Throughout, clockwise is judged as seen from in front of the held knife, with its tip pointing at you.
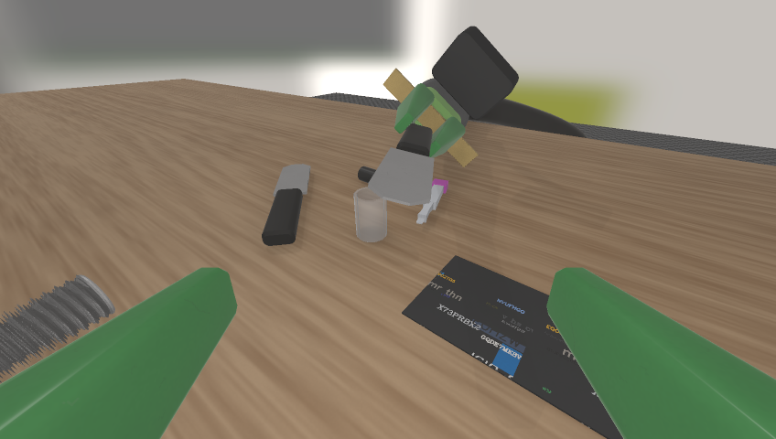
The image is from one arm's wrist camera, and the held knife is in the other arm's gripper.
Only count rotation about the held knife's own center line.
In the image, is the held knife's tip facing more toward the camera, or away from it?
Toward
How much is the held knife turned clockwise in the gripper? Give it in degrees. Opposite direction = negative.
-30
